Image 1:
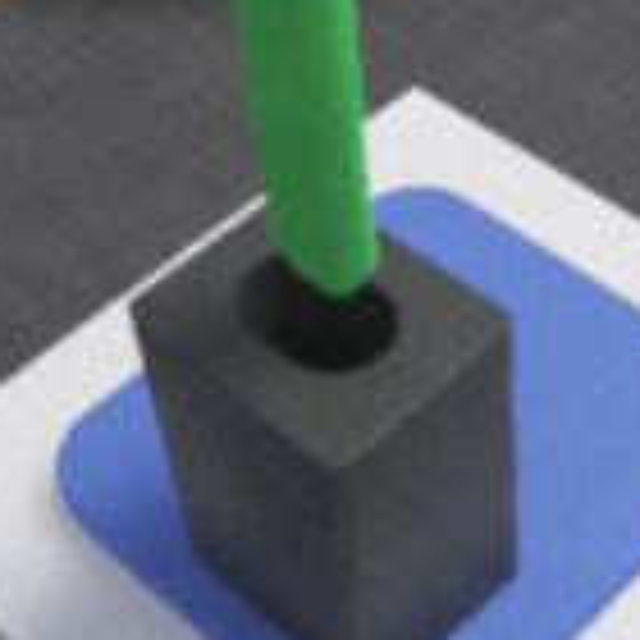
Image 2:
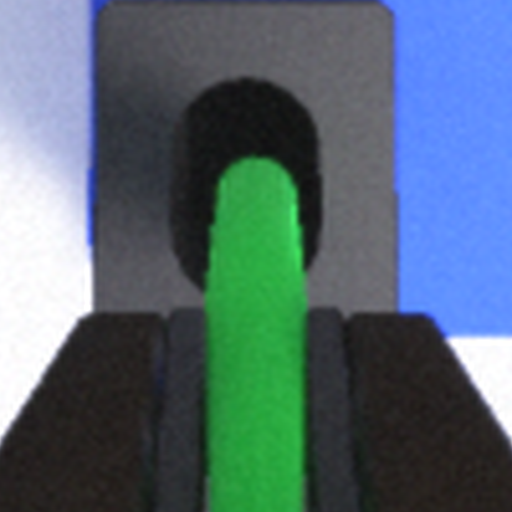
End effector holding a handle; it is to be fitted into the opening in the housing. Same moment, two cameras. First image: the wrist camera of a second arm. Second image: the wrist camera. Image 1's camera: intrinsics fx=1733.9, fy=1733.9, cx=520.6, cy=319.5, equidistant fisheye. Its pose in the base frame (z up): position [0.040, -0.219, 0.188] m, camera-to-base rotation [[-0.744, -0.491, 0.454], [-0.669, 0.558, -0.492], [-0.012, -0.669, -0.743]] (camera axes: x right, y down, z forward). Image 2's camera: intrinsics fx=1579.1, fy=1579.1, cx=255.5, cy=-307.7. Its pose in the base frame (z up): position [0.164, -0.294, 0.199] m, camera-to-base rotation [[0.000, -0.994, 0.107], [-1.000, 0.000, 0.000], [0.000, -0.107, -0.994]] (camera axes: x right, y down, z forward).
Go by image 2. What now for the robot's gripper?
It's lined up and straight, so slide it straight in.
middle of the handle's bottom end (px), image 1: (326, 272)
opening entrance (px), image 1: (315, 310)
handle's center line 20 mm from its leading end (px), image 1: (307, 121)
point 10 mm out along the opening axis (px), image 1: (305, 241)
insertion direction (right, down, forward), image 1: [0.01, 0.67, 0.74]
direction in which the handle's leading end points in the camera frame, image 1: [0.01, 0.67, 0.74]
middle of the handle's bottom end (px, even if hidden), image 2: (255, 225)
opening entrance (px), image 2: (245, 190)
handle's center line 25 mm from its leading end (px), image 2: (255, 311)
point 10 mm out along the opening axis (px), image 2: (244, 216)
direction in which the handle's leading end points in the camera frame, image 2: [0.00, 0.10, 0.99]
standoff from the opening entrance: 6.0 mm
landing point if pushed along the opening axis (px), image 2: (255, 209)
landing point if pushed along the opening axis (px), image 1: (332, 312)
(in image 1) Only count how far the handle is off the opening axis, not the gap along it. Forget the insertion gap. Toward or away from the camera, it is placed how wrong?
Too much toward the camera
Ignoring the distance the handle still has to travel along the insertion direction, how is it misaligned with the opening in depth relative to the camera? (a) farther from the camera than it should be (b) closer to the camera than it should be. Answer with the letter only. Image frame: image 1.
b
